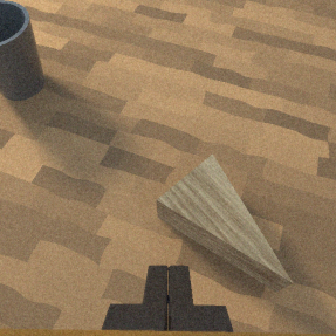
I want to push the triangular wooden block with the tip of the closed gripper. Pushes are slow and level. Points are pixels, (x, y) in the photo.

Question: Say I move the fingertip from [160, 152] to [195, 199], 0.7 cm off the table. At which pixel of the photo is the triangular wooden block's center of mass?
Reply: [214, 216]

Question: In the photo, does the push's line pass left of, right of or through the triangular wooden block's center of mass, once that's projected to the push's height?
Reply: Through it

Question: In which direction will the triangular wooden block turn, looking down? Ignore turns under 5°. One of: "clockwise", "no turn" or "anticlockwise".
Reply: no turn
